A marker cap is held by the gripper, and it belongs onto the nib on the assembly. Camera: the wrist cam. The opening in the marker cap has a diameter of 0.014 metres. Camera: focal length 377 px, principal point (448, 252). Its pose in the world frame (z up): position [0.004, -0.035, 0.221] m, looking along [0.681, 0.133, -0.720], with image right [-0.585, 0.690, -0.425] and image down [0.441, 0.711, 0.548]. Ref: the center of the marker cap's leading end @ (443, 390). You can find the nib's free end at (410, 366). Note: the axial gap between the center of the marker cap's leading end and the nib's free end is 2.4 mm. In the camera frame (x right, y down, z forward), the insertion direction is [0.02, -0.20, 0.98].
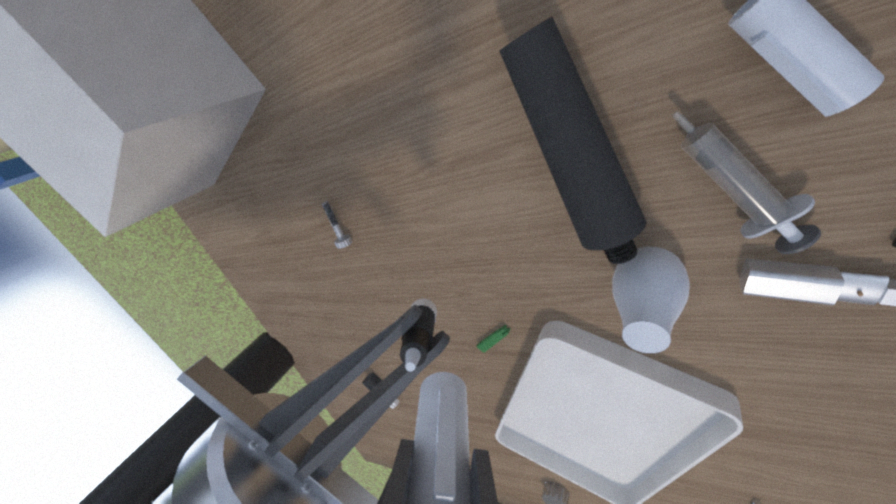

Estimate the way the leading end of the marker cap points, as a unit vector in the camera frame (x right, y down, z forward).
[0.02, -0.36, 0.93]
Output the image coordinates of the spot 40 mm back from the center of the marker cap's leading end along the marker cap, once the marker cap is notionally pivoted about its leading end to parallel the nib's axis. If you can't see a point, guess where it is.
(438, 470)
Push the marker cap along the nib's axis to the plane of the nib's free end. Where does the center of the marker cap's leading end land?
(443, 386)
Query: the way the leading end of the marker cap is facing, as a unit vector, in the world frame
[0.46, -0.12, -0.88]
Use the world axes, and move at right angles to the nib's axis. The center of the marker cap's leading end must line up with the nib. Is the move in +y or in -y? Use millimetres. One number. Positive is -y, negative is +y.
+15
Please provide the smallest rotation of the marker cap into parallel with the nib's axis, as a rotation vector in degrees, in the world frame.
[6, -6, 4]
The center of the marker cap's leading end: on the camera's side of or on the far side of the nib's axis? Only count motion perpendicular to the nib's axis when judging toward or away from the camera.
Far side
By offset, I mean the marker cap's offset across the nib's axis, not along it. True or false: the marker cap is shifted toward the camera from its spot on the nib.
False
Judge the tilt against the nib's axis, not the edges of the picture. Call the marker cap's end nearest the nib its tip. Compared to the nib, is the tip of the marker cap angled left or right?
Left.
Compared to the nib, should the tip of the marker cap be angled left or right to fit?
Right.
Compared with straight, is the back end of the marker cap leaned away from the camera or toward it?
Away from the camera
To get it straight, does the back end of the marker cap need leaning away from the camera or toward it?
Toward the camera
